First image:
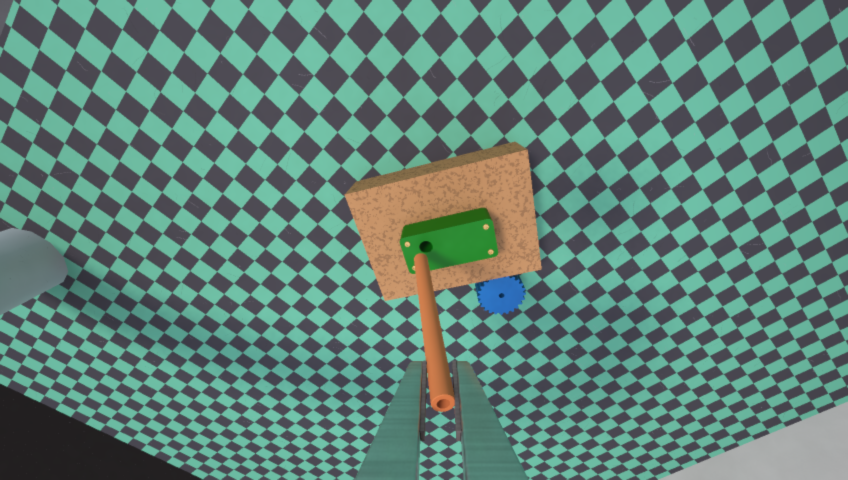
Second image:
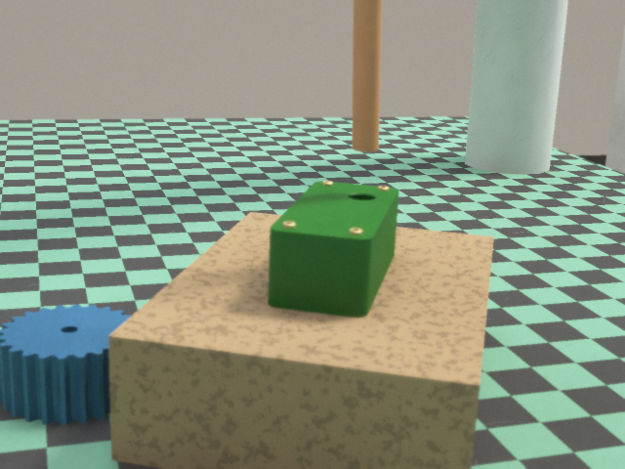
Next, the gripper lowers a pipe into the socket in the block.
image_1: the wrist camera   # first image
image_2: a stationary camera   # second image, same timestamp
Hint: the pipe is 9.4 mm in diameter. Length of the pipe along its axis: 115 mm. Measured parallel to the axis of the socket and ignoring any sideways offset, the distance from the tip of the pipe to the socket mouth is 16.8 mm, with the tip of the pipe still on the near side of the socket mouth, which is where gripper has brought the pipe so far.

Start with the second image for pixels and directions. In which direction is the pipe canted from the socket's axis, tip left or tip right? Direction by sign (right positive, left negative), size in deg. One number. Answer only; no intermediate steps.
2
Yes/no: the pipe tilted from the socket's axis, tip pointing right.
Yes
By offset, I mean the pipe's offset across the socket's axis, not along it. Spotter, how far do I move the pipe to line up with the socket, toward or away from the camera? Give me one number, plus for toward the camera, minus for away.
+3 mm
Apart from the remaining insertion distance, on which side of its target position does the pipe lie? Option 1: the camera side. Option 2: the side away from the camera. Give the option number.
2
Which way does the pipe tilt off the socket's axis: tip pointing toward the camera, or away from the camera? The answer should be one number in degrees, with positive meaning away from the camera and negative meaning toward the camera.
6
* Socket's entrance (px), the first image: [425, 247]
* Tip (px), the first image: [420, 259]
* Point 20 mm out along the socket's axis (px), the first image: [425, 260]
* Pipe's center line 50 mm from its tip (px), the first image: [427, 301]
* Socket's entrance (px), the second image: [361, 196]
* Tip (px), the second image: [365, 148]
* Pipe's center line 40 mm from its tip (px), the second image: [367, 32]
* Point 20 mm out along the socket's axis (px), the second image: [365, 140]
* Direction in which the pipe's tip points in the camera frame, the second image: [0.01, 0.92, 0.38]
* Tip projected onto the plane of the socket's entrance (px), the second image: [362, 194]
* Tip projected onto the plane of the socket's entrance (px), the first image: [421, 248]
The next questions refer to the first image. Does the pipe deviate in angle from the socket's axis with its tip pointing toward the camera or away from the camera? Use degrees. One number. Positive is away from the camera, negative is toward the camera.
1
